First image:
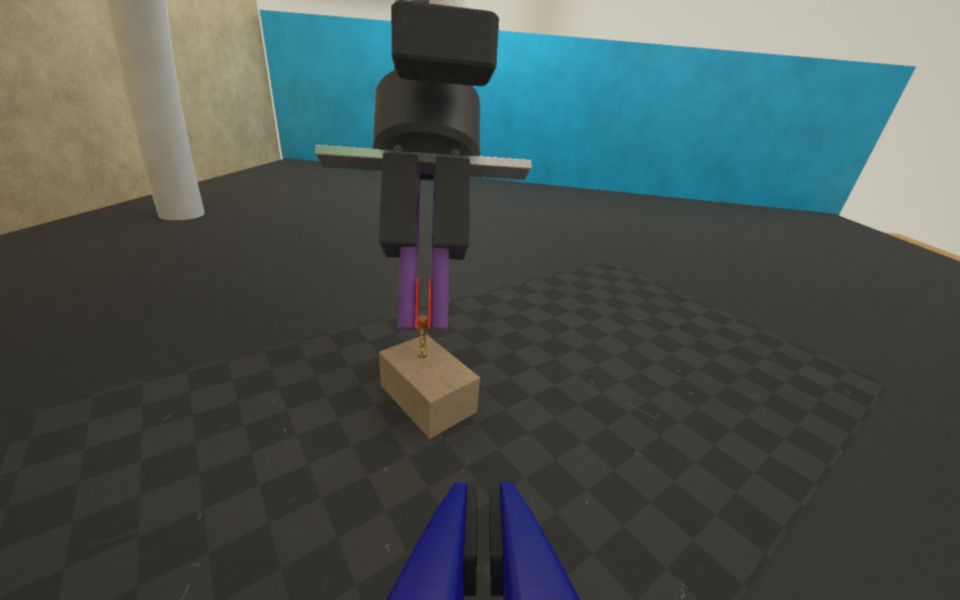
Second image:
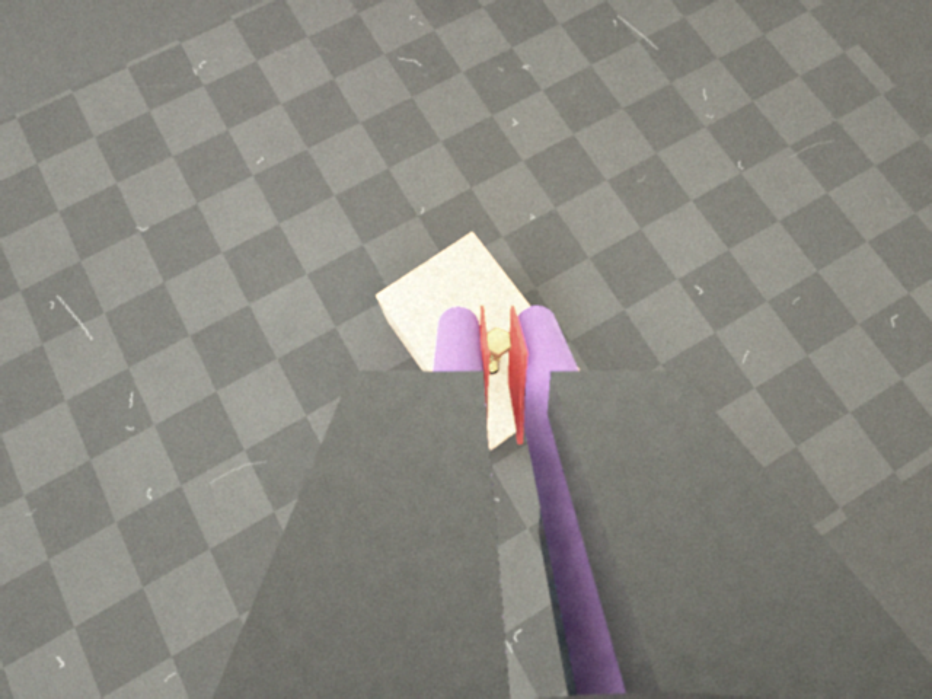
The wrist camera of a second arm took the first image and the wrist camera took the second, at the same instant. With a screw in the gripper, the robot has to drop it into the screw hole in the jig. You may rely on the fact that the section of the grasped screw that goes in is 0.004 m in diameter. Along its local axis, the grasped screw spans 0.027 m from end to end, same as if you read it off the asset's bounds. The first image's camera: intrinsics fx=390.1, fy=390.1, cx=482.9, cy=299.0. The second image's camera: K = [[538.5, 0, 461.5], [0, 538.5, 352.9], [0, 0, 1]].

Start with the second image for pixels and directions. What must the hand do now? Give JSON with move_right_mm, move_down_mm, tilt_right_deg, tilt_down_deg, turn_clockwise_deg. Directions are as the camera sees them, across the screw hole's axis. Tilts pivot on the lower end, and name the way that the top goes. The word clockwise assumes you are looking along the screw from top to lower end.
{"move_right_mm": 0.0, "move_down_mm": 0.3, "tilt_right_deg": 0, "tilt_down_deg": 0, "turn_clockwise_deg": 0}
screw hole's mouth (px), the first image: (422, 355)
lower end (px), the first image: (422, 354)
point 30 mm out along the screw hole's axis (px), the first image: (423, 313)
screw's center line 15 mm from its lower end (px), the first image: (422, 334)
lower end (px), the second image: (491, 364)
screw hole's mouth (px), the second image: (491, 366)
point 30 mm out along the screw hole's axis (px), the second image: (498, 339)
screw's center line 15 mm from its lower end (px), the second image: (494, 352)
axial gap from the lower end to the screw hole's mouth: 0.8 mm
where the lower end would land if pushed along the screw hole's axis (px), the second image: (491, 365)
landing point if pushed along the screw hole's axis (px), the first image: (422, 355)
